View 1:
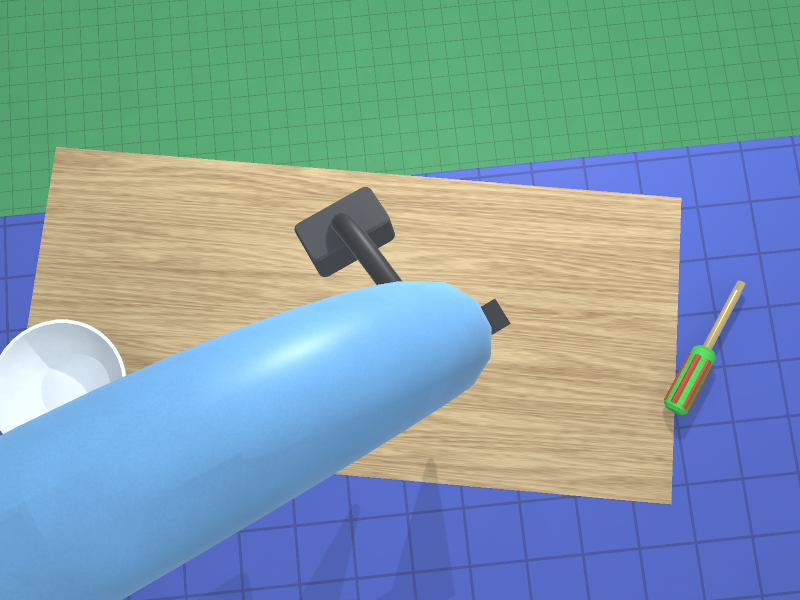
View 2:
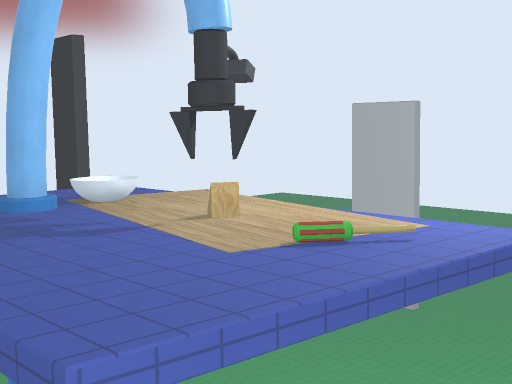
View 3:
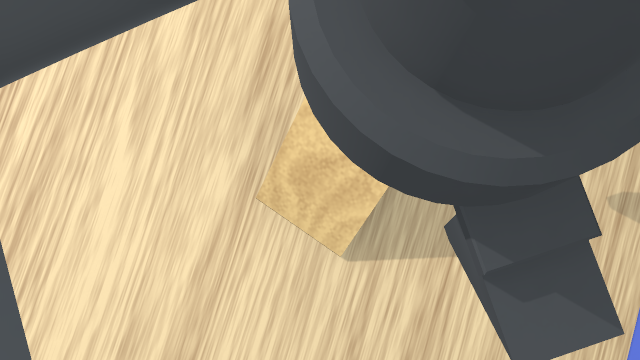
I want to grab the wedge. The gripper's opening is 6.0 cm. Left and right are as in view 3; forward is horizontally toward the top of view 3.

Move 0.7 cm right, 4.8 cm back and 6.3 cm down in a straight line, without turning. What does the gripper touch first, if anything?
The wedge
